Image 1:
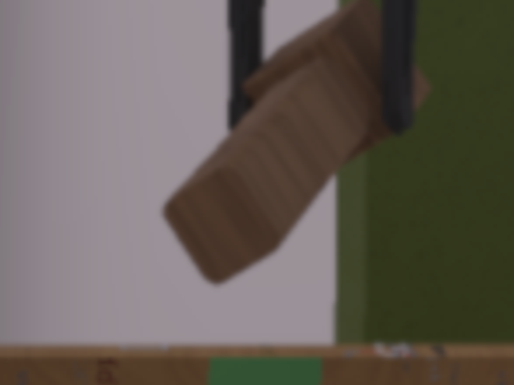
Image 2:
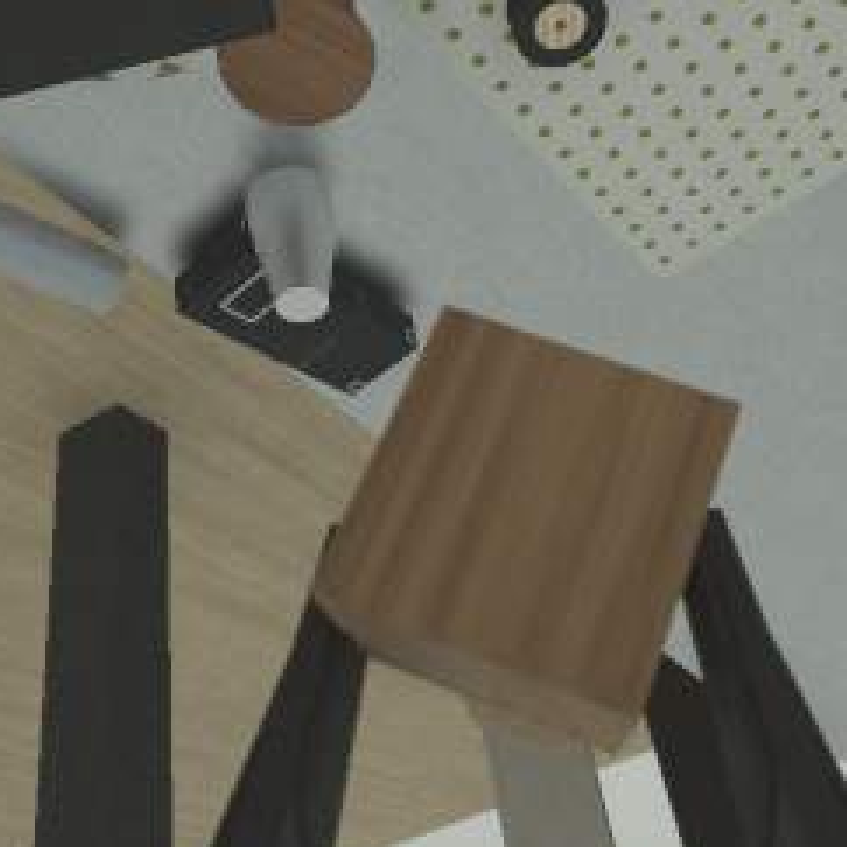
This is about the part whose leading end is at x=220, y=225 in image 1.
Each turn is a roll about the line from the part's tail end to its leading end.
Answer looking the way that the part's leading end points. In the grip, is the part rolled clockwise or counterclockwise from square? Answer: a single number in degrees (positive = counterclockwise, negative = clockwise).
-23
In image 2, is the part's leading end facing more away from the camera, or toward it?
away
